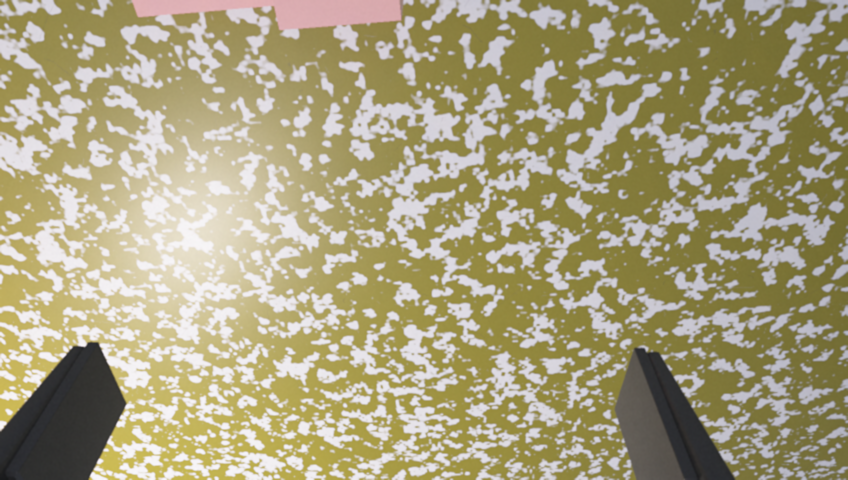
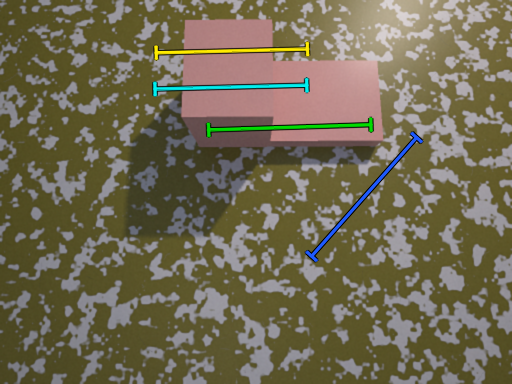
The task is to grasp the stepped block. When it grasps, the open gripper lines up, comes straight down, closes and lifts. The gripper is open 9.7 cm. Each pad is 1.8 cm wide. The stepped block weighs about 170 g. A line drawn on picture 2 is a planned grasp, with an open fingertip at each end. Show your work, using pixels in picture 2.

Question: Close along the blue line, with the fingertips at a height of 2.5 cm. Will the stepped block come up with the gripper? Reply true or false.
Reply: Open fingertips: (311, 256) and (416, 137)
Way in: clear.
Between the pads: nothing. They close 5.8 cm to the side of it.
Answer: false
